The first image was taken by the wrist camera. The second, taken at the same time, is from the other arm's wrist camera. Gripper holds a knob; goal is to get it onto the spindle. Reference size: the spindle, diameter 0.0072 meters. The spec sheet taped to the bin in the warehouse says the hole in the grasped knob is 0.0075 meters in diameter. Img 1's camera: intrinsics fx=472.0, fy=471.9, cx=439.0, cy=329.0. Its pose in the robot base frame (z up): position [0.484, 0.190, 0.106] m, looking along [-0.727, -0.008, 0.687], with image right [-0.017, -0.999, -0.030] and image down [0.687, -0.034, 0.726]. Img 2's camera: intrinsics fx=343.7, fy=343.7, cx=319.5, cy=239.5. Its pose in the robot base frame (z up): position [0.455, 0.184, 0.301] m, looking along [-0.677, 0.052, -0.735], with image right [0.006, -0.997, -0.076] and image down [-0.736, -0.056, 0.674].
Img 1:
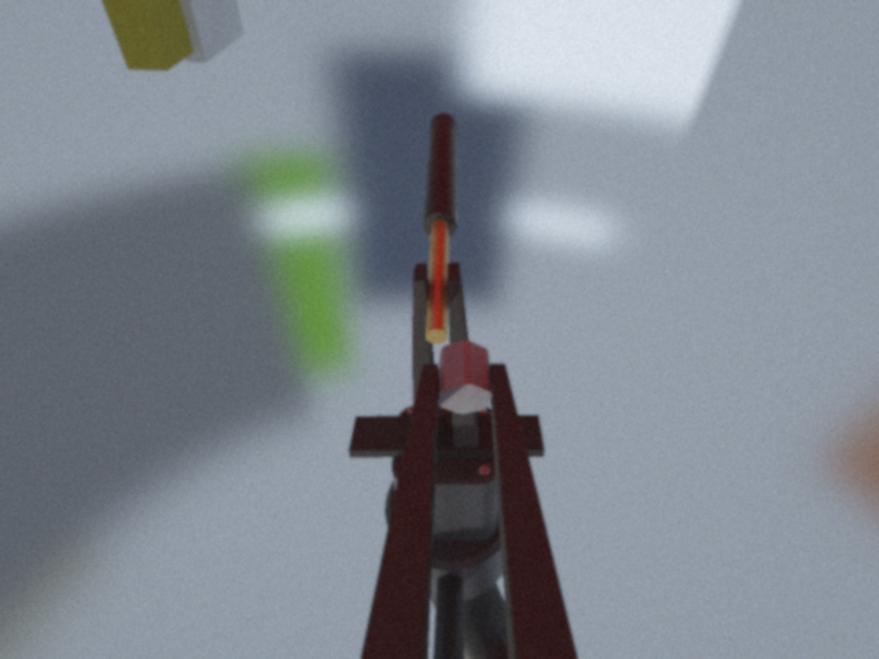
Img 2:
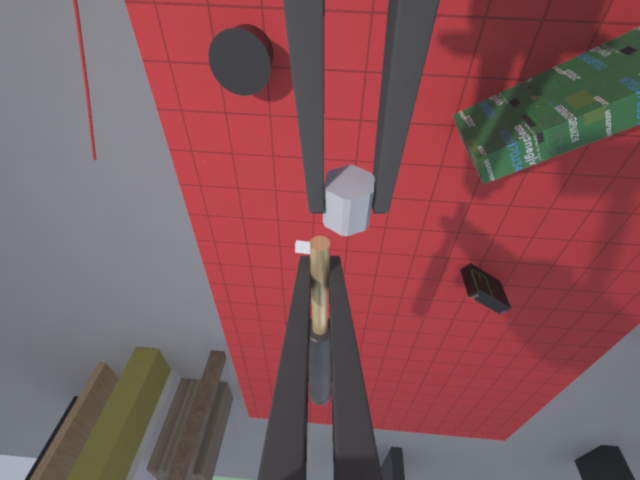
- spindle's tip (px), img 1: [436, 336]
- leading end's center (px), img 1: [463, 355]
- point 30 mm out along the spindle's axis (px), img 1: [433, 416]
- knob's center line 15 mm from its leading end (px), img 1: [464, 397]
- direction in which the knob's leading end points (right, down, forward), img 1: [0.02, -0.76, 0.64]
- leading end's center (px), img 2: [346, 218]
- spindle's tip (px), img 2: [319, 243]
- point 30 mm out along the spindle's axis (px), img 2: [319, 172]
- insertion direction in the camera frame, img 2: [0.00, 0.68, 0.74]
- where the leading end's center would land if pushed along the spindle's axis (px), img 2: [344, 238]
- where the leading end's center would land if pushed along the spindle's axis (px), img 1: [463, 331]
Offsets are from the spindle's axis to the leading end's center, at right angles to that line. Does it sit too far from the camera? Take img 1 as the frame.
No.
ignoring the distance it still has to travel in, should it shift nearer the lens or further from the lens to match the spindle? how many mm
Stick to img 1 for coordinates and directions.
further from the lens, 2 mm
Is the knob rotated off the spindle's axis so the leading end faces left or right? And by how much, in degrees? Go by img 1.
0 degrees
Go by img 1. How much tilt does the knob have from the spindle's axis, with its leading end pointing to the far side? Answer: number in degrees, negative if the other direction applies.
-2
